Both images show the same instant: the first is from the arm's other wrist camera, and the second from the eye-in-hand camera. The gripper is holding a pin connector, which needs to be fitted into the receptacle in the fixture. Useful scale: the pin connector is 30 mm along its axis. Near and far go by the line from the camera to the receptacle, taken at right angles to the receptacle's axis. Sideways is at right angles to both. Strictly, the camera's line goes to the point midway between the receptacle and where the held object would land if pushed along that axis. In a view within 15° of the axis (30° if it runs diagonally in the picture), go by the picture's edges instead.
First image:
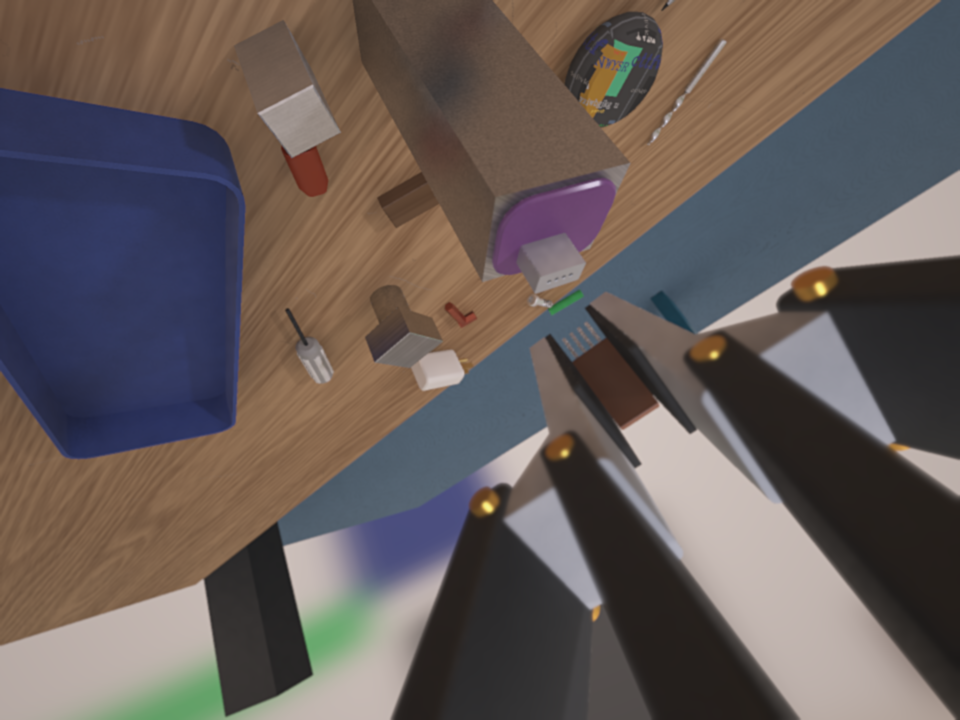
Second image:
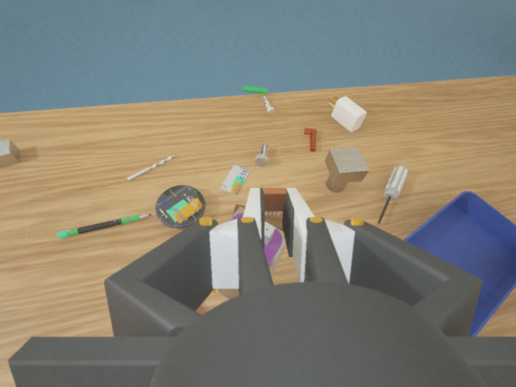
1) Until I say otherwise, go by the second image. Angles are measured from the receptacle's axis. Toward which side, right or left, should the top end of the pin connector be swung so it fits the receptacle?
right
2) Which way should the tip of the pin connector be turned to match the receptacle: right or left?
Left
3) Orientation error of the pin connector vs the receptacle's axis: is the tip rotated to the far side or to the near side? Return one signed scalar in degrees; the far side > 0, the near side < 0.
7
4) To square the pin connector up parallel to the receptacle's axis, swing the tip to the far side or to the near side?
Near side
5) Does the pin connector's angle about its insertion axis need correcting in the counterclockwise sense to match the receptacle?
No.
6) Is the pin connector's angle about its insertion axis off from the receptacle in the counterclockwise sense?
Yes.
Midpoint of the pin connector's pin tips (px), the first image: [574, 331]
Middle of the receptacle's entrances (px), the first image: [560, 278]
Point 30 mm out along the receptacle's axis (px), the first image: [613, 361]
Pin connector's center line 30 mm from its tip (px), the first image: [640, 417]
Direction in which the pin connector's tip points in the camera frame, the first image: [-0.44, -0.75, 0.49]
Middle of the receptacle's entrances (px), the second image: [261, 226]
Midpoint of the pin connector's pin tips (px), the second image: [272, 214]
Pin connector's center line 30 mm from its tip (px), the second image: [275, 190]
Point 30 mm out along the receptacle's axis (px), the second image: [267, 201]
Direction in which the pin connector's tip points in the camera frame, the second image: [0.00, 0.46, 0.89]
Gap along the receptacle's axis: 16.8 mm
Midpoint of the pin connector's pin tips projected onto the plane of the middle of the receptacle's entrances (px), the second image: [268, 227]
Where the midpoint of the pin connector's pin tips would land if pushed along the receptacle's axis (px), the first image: [546, 286]
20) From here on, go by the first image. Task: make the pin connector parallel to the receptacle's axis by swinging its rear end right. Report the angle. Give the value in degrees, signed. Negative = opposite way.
-5
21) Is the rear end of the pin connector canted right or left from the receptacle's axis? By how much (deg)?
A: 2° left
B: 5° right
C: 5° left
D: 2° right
B
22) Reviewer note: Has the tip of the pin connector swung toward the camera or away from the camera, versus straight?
The tip has swung 6° away from the camera.
